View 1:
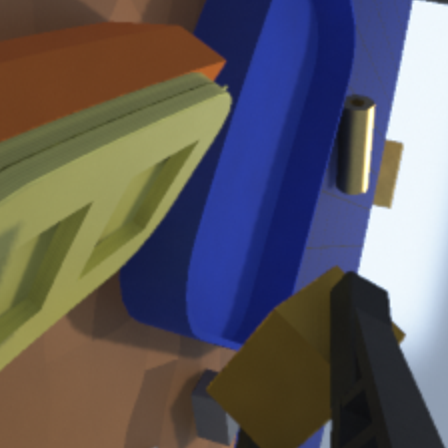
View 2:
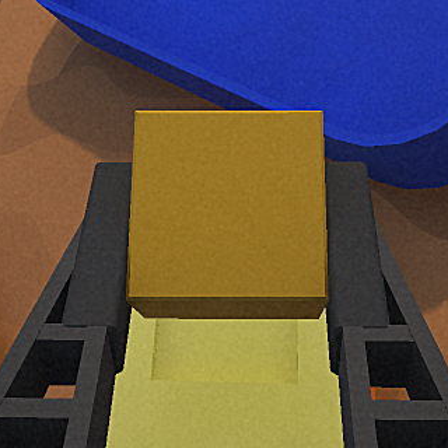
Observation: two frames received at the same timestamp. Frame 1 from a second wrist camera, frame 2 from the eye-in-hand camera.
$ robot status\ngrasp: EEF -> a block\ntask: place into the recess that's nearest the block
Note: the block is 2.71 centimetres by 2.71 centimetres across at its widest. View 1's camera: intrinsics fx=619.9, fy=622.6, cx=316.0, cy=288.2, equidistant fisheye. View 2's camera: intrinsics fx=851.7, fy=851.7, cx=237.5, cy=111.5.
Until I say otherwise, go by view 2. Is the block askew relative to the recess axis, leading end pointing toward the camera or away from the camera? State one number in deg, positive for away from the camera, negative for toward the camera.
+12
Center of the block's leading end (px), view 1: [271, 325]
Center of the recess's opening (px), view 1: [138, 207]
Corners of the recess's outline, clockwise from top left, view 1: [132, 177], [200, 138], [144, 229], [76, 281]
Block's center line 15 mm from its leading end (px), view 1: [322, 377]
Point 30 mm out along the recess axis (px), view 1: [250, 298]
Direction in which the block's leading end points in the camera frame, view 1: [-0.70, -0.71, 0.09]
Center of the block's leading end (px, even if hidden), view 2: [232, 233]
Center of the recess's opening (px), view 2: [227, 310]
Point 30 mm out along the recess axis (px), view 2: [221, 250]
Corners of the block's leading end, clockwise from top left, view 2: [155, 156], [311, 156], [315, 316], [148, 315]
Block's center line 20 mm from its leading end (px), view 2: [228, 203]
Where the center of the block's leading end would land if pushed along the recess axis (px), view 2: [237, 310]
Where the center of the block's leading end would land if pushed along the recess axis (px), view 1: [135, 214]
